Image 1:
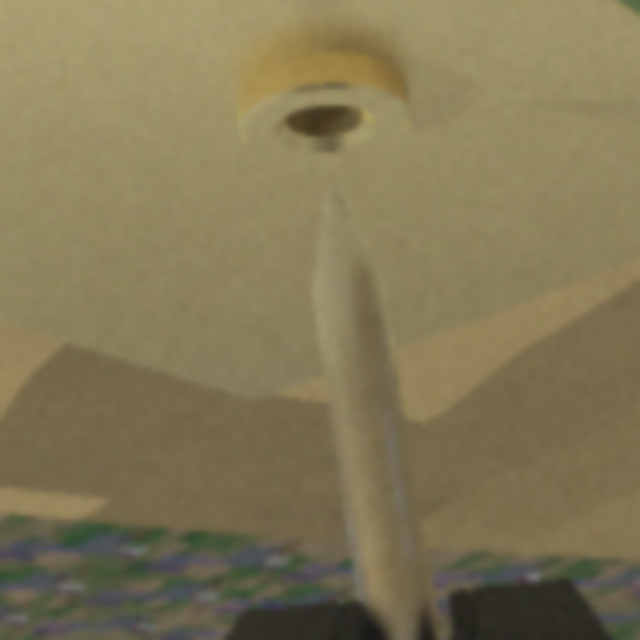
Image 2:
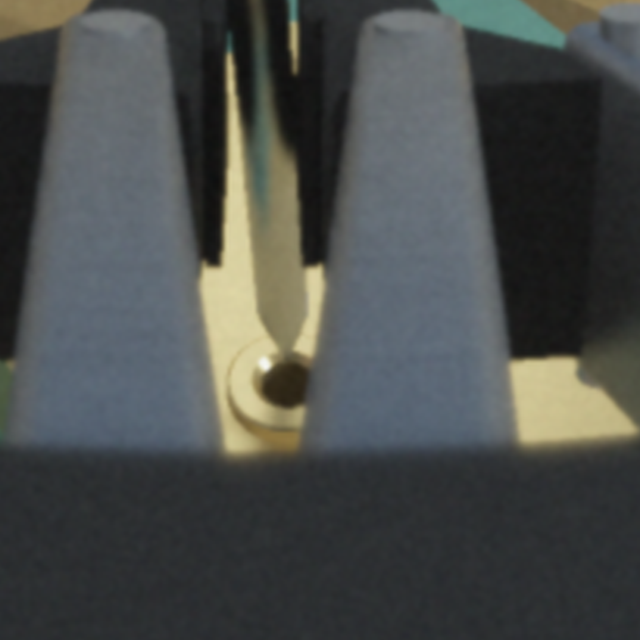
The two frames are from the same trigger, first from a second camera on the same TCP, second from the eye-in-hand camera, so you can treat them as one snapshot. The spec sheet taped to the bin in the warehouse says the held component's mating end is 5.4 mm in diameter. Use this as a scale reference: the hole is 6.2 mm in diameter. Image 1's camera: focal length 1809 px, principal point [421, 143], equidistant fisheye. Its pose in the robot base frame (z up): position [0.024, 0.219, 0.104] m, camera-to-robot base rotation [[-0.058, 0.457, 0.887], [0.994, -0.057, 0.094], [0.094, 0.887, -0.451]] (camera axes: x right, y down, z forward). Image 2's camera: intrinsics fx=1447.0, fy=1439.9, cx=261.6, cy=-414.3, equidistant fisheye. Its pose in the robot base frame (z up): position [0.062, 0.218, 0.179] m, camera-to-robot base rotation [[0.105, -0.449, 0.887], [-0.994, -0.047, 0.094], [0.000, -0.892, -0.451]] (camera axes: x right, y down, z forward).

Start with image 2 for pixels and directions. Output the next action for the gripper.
Swing the held component's tail end 4 deg to the right and 5 deg nearer to the camera, pivoting on its tip. Then guide it straight in.
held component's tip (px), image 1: [332, 185]
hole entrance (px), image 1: [325, 129]
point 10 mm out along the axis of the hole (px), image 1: [335, 246]
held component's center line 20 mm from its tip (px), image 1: [371, 437]
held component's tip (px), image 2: [286, 357]
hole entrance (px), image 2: [288, 379]
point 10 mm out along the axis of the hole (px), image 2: [289, 331]
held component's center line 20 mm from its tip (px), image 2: [276, 237]
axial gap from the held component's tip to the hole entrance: 4.9 mm
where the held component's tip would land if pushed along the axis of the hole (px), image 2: [286, 380]
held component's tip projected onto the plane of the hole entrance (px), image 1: [328, 128]
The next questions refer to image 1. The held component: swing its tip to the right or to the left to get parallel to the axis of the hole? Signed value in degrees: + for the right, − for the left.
4
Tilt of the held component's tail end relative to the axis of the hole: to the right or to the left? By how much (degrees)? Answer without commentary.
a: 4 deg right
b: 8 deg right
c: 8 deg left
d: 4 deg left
a
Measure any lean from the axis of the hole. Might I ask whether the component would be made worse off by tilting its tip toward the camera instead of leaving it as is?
Yes
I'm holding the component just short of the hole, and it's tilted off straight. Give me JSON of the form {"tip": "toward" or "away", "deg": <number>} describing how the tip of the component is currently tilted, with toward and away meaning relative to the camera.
{"tip": "toward", "deg": 5}
